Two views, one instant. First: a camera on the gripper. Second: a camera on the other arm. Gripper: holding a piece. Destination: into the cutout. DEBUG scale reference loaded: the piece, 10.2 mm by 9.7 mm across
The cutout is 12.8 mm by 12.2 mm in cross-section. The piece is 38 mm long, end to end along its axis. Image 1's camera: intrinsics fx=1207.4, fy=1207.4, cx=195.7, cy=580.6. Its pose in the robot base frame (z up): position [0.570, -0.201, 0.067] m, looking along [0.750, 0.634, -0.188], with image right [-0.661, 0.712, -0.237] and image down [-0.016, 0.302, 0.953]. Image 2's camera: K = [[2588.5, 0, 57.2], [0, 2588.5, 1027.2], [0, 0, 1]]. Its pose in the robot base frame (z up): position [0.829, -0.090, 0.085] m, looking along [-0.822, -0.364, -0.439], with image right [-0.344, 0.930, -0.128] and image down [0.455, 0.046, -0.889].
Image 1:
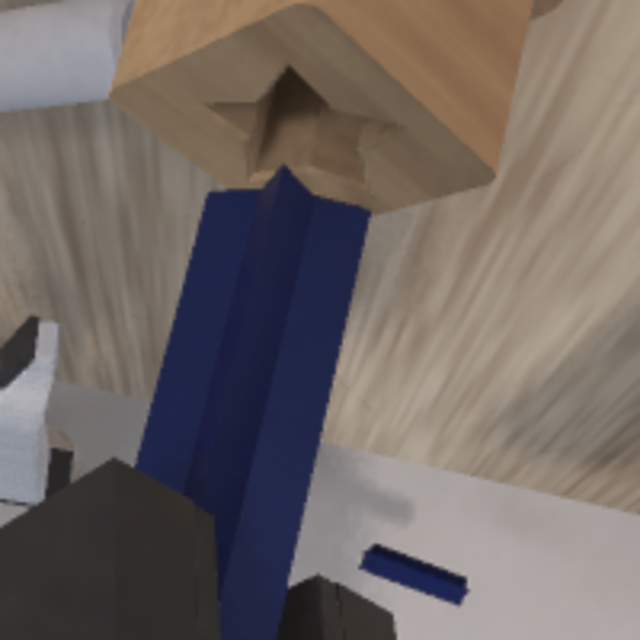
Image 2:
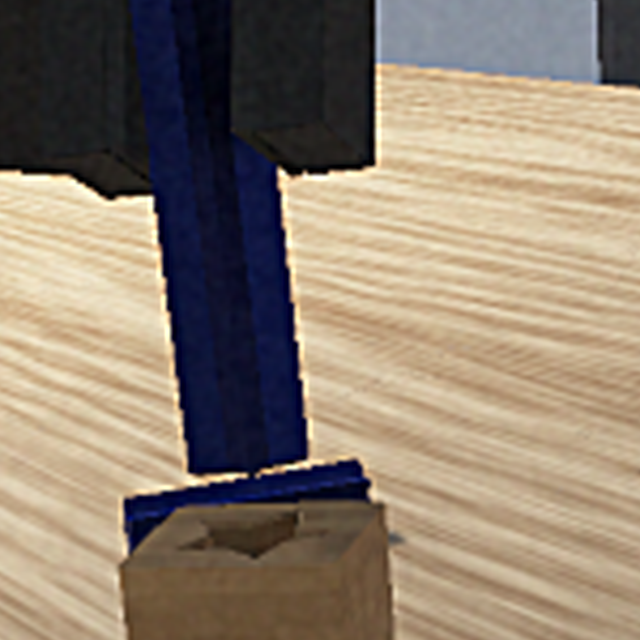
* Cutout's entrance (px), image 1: (300, 137)
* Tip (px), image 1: (291, 210)
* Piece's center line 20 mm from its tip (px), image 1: (219, 507)
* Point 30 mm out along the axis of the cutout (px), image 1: (188, 585)
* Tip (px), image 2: (250, 466)
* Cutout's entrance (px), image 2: (253, 533)
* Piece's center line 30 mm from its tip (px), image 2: (204, 92)
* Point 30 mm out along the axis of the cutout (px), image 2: (217, 168)
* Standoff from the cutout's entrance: 5.5 mm
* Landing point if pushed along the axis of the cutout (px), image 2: (256, 530)
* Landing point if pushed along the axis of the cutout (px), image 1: (311, 132)
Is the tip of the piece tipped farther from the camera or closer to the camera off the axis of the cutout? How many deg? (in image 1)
Farther, 4°
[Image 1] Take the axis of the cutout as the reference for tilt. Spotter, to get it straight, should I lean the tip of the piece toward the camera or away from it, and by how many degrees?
Toward the camera, 4°
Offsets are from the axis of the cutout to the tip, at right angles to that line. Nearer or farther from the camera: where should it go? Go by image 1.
farther
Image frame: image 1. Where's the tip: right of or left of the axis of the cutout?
Right
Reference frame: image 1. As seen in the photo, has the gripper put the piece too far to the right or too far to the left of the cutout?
It has put it too far to the right.
